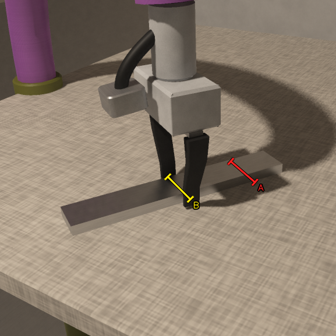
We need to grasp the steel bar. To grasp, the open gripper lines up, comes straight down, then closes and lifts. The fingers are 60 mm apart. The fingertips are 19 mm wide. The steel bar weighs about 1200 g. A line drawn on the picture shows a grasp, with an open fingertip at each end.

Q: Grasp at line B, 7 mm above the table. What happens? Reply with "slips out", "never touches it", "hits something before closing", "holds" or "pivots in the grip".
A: holds
